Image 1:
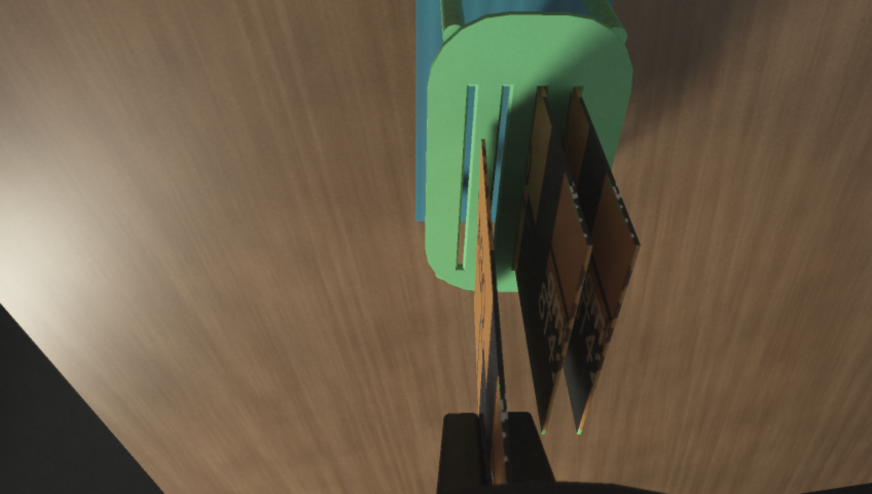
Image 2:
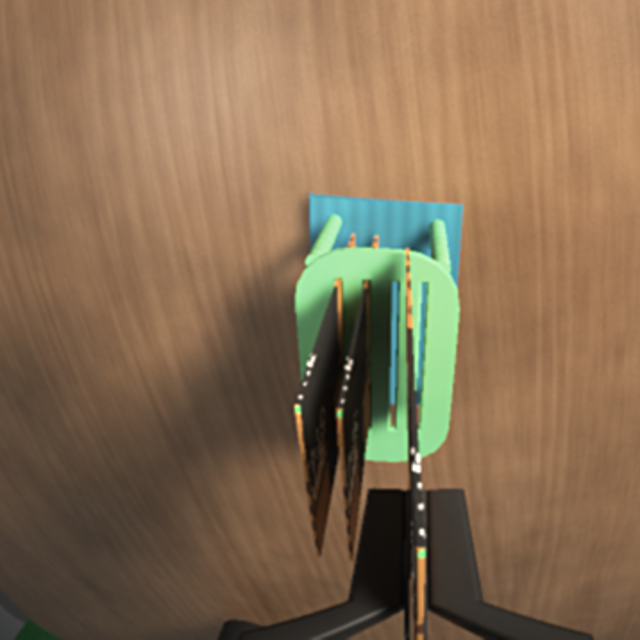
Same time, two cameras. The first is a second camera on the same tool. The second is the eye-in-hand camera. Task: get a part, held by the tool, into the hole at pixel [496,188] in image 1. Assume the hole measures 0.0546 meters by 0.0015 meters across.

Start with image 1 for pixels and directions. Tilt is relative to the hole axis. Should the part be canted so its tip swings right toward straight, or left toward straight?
Left

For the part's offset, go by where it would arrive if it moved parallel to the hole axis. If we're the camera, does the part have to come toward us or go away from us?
toward us

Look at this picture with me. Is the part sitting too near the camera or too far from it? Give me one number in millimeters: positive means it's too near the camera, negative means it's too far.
-10.4 mm

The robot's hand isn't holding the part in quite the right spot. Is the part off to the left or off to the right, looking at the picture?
It's off to the left.

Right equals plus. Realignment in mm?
5.8 mm

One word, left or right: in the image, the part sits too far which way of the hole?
left

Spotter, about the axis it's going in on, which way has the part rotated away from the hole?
Counterclockwise

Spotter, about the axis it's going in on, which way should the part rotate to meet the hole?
Clockwise

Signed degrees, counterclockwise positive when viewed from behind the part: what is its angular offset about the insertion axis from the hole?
+2
